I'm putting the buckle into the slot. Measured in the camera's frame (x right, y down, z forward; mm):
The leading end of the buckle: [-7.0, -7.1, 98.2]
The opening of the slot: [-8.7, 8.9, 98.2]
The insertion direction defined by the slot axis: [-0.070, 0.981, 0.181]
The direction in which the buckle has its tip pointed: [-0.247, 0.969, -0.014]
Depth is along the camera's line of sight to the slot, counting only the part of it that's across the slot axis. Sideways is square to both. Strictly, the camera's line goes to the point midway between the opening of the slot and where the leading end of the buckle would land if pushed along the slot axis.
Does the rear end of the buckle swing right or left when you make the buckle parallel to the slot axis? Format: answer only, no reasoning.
left
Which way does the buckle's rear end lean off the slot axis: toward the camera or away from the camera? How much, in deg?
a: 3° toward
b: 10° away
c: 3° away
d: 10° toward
b
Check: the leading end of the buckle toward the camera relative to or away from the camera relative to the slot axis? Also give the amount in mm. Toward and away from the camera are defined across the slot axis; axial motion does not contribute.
away, 2.9 mm
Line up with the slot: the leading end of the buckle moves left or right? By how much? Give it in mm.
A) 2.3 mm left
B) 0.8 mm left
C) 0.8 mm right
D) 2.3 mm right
B
